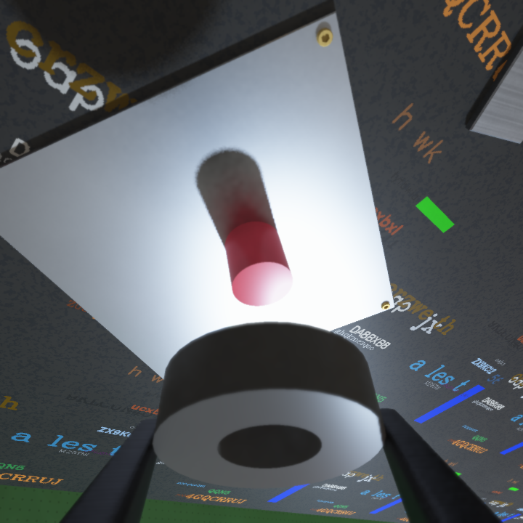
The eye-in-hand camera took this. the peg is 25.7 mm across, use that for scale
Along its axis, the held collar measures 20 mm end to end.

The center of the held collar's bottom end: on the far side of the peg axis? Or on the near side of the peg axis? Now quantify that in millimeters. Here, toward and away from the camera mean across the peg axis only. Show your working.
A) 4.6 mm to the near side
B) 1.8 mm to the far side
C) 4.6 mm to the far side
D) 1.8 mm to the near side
Leading end at (266, 384), peg at (262, 285)
Gap along the axis ≈ 46.7 mm
Pushed straight on, it lands at (245, 281)
Its miss has a component of 7.9 px to the near side
Scale that way ≈ 1.7 px/mm
Offset = 7.9 / 1.7 = 4.6 mm
Final answer: A
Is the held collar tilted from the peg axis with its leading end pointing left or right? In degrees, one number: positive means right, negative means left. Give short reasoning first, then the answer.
Leading end at (266, 384)
10 mm back along its center line: (268, 414)
If it were straight, that would be at (273, 414)
The difference has a component of 4.8 px left
At about 3.36 px/mm, that's 4.8 / 3.36 = 1.4 mm
Its tail end leans asin(1.4 / 10) = 8° that way, so its leading end points right
Final answer: +8
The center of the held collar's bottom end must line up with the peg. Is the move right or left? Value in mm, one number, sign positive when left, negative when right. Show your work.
Leading end at (266, 384), peg at (262, 285)
Gap along the axis ≈ 46.7 mm
Pushed straight on, it lands at (245, 281)
Its miss has a component of 15.5 px left
Scale that way ≈ 2.46 px/mm
Offset = 15.5 / 2.46 = 6.3 mm
Final answer: -6.3
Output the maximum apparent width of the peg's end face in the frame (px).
62 px
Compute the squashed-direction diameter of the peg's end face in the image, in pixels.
43 px
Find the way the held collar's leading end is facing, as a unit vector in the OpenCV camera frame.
[-0.03, -0.68, 0.74]
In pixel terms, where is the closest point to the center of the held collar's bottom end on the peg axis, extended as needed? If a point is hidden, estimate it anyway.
(287, 387)
